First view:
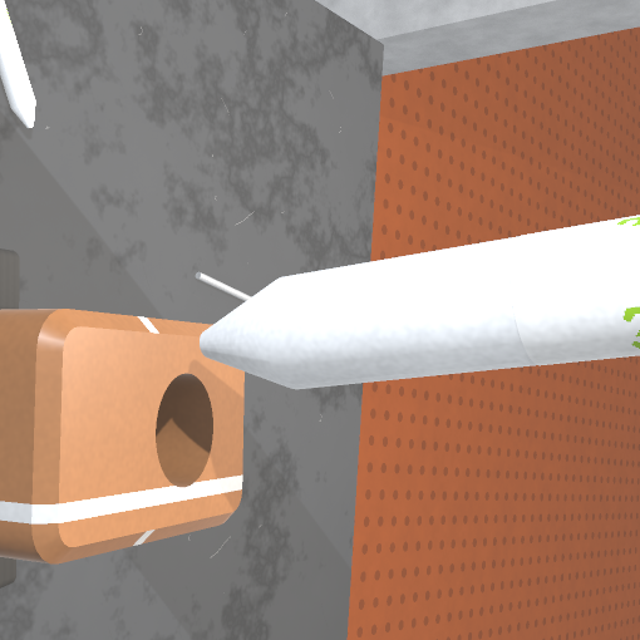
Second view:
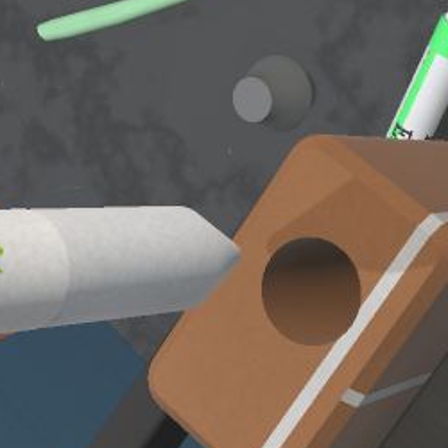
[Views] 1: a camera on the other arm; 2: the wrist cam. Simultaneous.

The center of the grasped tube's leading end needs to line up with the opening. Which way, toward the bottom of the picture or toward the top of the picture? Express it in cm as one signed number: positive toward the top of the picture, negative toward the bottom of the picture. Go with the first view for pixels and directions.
-0.98

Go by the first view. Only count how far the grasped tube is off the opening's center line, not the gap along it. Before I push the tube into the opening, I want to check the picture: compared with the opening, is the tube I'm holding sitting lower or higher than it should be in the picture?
higher

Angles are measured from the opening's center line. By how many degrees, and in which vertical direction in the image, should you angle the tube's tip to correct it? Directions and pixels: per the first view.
6° up

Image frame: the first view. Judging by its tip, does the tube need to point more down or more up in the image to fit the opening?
up

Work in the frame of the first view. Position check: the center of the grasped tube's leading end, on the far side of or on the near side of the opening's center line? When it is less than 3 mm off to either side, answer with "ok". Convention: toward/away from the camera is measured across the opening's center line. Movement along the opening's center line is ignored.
ok

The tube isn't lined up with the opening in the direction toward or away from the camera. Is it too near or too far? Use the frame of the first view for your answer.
Too near

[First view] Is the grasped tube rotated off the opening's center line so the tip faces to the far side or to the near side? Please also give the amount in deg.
5 degrees to the far side
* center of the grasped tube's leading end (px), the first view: (207, 344)
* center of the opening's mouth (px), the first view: (185, 430)
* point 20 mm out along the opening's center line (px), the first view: (348, 438)
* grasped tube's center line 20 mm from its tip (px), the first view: (369, 322)
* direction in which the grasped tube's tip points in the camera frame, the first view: [-0.82, 0.12, 0.56]
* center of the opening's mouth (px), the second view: (310, 291)
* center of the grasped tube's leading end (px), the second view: (230, 254)
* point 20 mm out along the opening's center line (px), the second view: (235, 304)
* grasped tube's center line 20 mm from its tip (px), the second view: (126, 262)
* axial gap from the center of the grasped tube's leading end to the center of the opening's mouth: 0.36 cm
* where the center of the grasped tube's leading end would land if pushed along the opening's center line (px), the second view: (243, 253)
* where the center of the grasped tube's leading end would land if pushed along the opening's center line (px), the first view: (179, 344)
